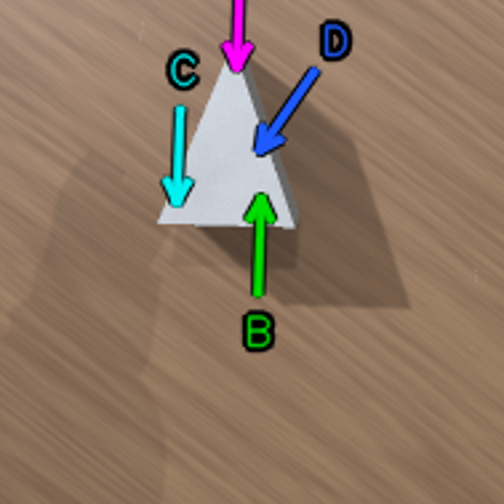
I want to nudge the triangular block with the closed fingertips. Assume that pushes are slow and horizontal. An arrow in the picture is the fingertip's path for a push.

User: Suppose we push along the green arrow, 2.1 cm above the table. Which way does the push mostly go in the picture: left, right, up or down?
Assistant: up

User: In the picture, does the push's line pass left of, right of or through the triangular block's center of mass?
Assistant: Right of it

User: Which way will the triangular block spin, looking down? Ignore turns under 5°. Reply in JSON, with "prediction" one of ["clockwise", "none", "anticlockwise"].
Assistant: {"prediction": "anticlockwise"}
